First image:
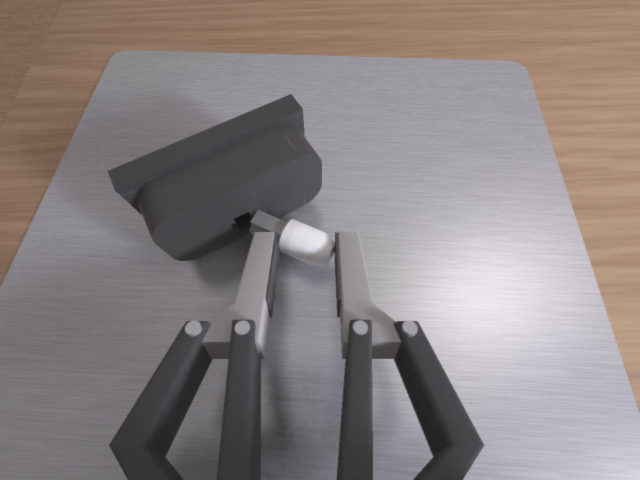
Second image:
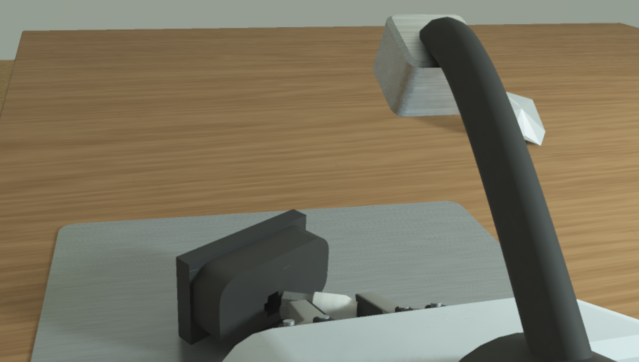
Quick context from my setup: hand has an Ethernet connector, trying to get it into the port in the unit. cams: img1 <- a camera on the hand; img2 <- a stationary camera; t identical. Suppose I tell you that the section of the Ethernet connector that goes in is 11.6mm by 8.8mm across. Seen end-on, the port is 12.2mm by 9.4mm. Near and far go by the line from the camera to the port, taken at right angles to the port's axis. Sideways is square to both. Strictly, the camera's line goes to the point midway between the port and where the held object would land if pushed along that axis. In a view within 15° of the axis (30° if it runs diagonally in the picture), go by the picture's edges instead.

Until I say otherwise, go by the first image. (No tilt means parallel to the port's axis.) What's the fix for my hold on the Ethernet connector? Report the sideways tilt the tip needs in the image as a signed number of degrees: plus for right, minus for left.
34°
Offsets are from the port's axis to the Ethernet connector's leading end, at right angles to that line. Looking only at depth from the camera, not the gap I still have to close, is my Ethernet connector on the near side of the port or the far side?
It's on the far side.
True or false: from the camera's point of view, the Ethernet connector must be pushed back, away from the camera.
False
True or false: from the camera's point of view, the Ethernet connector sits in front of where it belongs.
False
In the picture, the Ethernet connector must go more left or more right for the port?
More left
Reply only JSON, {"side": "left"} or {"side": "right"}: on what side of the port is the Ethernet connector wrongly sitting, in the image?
{"side": "right"}
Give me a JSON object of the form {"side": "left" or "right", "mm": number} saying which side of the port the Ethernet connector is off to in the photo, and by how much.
{"side": "right", "mm": 4.5}
